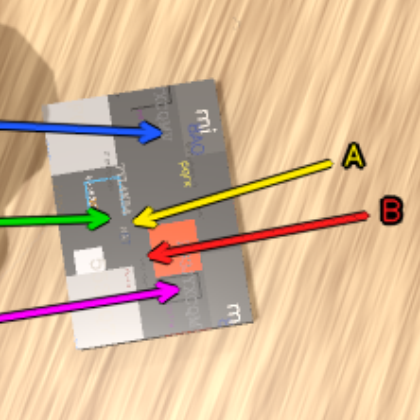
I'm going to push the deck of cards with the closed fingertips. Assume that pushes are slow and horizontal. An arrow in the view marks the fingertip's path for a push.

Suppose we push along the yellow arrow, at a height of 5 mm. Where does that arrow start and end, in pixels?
From (329, 163) to (137, 221)

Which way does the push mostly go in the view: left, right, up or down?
left

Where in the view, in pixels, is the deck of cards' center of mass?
(148, 215)

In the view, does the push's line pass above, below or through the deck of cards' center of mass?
Through it

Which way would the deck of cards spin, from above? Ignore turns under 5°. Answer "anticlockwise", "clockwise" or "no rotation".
no rotation
